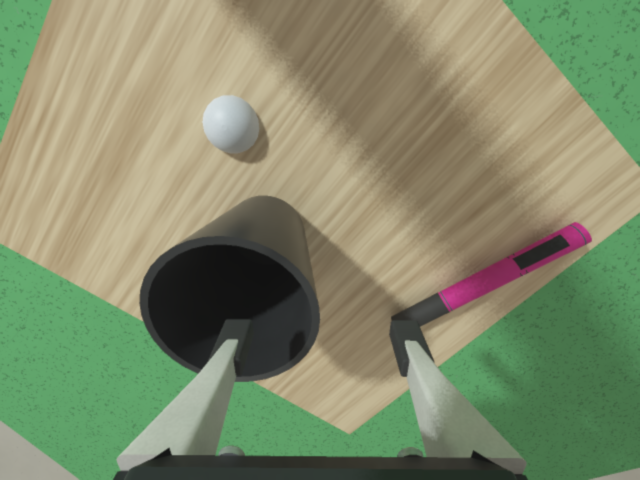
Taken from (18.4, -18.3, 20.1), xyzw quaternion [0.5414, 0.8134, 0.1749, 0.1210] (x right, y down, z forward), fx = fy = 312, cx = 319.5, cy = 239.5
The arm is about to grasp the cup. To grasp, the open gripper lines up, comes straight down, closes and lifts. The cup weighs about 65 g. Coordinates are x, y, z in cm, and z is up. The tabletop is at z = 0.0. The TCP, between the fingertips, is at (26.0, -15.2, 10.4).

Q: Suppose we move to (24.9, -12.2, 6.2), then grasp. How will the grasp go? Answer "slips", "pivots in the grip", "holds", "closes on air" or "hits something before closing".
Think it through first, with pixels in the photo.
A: Open fingertips: (331, 275) and (434, 275)
Their height above the table: 6.2 cm
Way in: a finger hits the cup at (310, 305).
Answer: hits something before closing

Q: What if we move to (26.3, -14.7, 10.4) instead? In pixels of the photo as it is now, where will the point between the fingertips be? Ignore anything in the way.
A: (330, 336)

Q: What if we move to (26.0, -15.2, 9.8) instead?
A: (321, 317)
